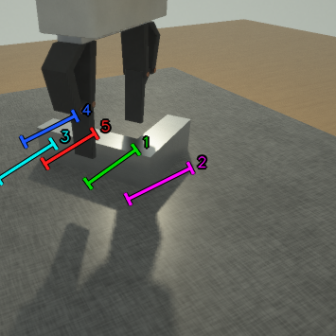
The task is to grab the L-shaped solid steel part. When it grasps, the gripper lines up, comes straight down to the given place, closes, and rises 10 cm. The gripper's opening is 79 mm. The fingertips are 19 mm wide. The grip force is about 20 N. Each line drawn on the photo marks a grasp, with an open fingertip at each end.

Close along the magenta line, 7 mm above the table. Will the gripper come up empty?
Yes
